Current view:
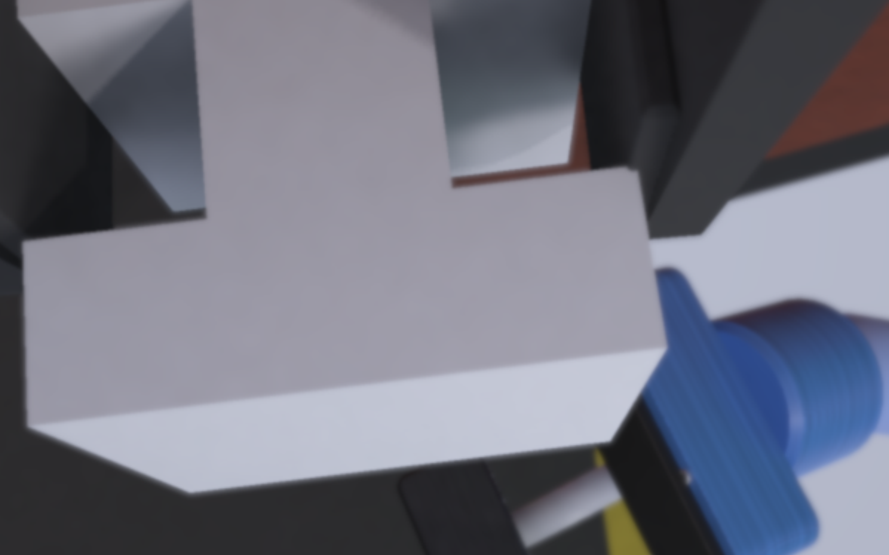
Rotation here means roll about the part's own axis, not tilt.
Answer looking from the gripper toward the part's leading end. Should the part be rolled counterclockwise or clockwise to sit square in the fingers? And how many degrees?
Clockwise, 2.2 degrees
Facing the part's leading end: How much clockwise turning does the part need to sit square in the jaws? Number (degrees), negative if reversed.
-2.2
